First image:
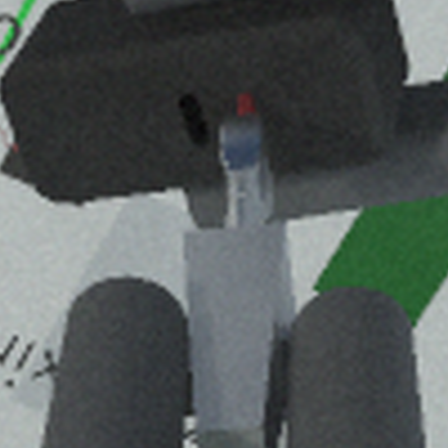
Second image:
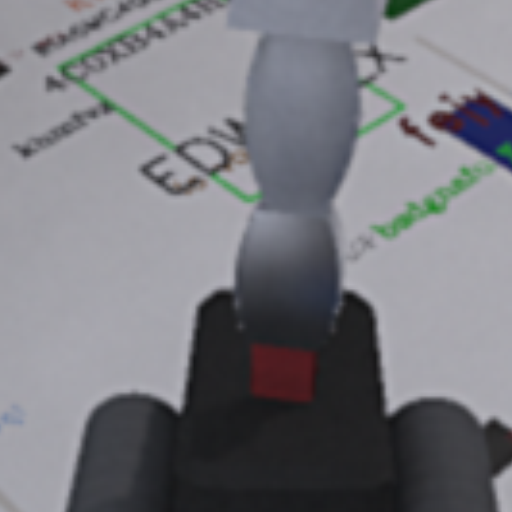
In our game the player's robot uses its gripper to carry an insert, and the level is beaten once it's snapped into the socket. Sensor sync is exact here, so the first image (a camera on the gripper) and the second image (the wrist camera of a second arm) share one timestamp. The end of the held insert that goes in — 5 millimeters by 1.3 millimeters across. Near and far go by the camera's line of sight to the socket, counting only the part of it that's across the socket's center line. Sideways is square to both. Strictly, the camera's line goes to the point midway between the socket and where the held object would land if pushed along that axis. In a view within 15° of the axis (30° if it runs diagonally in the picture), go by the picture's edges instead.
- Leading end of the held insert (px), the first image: [248, 116]
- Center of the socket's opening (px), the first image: [194, 120]
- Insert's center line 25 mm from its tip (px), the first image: [243, 239]
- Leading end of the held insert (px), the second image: [282, 393]
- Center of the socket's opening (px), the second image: [284, 369]
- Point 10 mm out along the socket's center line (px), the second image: [286, 254]
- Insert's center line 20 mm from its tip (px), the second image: [297, 169]
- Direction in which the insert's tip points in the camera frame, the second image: [-0.06, 0.84, 0.53]
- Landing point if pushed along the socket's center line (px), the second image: [282, 398]
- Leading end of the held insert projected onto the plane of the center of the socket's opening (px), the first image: [249, 113]

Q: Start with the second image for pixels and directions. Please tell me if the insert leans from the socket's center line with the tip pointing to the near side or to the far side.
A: Far side

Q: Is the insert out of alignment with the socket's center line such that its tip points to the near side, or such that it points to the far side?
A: Far side

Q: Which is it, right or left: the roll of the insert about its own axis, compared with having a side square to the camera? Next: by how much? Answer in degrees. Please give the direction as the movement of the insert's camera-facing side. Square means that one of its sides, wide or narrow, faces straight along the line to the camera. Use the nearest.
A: Can't tell exactly from this view: somewhere between 24° left and 4° right. A closer look or another angle would help.

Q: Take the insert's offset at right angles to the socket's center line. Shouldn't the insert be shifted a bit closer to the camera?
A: No

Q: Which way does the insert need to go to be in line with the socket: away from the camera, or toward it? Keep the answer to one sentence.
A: It needs to go away from the camera.

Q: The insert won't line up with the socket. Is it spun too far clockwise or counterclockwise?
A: It's spun 8° too far clockwise.

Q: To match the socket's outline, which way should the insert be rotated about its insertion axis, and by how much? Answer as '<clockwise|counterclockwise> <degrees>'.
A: counterclockwise 8

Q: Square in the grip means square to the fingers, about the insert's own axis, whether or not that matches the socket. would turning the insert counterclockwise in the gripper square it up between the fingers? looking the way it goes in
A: no

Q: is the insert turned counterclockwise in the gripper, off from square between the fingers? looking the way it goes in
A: yes

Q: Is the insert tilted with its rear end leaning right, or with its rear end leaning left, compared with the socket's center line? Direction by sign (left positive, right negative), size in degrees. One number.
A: -2

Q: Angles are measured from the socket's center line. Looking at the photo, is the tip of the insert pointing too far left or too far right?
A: It's pointing too far left.
